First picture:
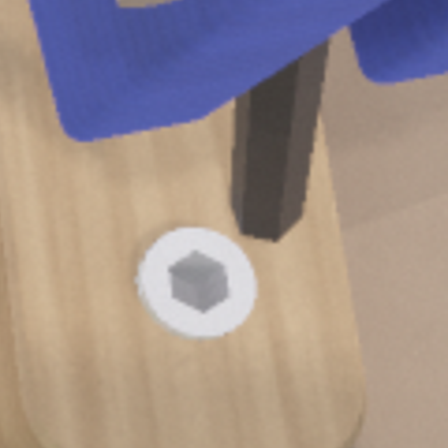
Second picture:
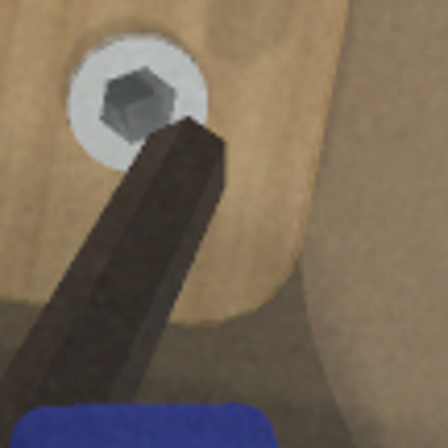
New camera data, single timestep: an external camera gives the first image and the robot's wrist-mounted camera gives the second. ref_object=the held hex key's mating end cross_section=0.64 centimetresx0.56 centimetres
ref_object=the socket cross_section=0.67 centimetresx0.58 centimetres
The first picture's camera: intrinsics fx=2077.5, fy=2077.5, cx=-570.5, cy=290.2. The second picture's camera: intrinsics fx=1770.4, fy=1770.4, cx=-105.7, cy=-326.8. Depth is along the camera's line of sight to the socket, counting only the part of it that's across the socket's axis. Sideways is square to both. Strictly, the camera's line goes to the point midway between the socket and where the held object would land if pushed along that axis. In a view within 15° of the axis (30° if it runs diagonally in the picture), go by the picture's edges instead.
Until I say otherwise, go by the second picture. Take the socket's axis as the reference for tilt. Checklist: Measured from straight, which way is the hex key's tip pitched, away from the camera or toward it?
The tip is pitched 13° away from the camera.

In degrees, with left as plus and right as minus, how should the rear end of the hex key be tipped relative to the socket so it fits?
-17°

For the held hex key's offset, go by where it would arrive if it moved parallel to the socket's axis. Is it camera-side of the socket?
Yes.

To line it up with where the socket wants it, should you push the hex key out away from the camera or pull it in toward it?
Push out

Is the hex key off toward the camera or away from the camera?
toward the camera

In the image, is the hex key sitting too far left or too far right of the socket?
Right

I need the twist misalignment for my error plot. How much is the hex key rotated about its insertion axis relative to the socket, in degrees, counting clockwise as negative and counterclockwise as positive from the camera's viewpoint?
9°

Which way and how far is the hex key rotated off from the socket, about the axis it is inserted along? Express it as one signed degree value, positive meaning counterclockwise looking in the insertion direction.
+9°

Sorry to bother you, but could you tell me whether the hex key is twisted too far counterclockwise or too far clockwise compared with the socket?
Counterclockwise
